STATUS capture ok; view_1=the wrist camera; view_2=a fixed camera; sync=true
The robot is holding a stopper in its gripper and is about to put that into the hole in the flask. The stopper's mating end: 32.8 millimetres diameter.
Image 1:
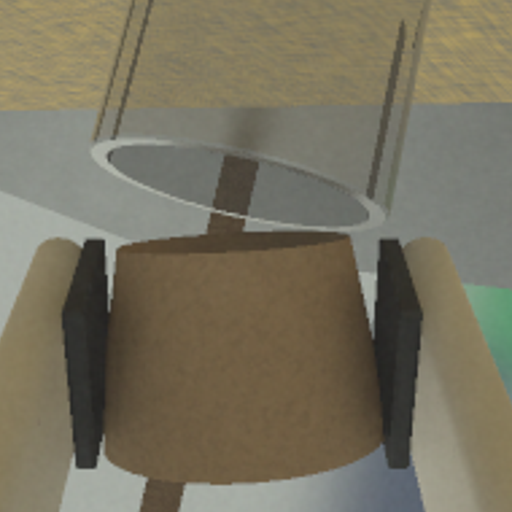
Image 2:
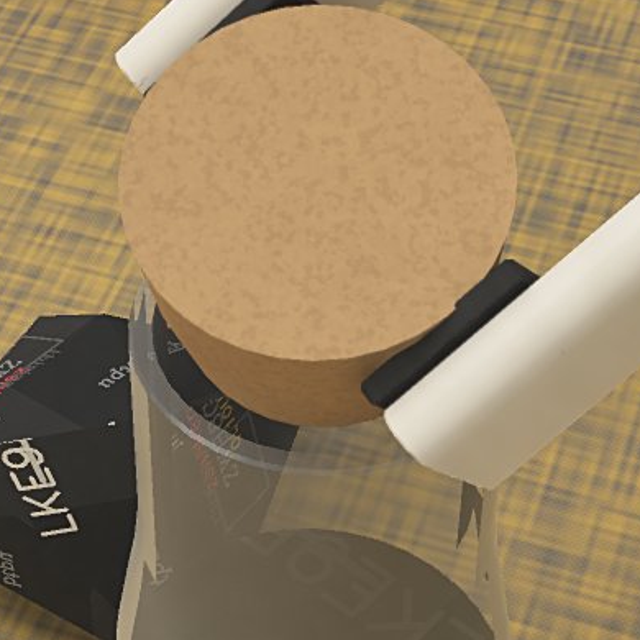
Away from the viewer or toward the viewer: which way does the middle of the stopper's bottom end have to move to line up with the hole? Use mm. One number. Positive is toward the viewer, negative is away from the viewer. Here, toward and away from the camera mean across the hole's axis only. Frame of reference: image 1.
0.4
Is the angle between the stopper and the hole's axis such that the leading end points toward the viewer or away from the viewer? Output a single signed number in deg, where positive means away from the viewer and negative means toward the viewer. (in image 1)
-14
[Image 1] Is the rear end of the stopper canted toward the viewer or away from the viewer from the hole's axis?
away
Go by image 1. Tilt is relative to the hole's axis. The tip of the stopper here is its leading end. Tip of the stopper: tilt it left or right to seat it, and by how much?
Right by 16°
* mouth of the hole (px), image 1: [237, 189]
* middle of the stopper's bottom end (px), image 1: [233, 241]
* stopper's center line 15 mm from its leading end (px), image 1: [240, 361]
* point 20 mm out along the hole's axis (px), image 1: [200, 348]
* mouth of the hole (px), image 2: [320, 325]
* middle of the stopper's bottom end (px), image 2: [323, 287]
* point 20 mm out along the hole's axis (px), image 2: [324, 176]
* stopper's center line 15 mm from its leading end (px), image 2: [318, 221]
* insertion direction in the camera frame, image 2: [0.05, 0.72, 0.70]
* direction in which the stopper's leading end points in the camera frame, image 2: [0.12, 0.42, 0.90]
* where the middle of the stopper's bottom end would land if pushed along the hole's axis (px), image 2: [321, 333]
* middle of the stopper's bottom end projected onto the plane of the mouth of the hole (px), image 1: [244, 192]
